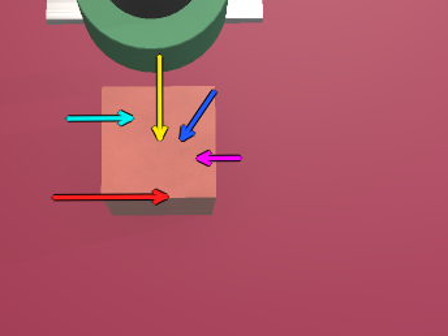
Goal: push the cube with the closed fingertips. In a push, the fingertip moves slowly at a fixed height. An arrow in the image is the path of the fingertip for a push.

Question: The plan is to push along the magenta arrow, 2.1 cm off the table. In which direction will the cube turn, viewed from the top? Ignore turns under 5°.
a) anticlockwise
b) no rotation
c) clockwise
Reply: b
